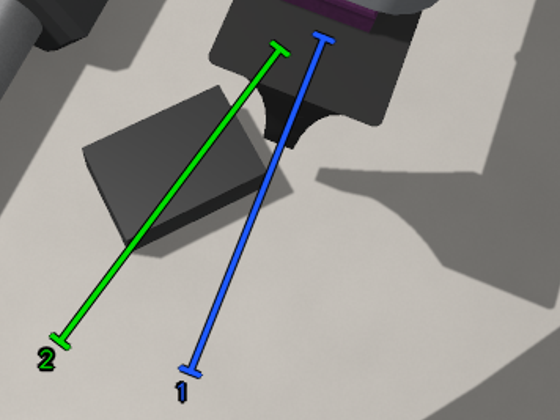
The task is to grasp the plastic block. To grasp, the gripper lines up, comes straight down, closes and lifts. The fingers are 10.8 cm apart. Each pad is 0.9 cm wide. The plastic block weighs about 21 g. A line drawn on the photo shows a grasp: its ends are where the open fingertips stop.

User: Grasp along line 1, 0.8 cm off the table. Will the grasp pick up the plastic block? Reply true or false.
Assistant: false
